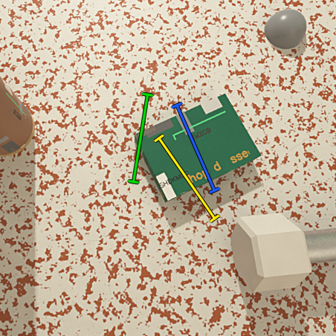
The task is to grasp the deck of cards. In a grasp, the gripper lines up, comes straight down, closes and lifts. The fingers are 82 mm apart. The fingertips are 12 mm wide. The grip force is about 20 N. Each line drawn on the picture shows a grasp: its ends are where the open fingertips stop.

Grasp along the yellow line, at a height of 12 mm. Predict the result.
A finger hits the deck of cards on the way in.
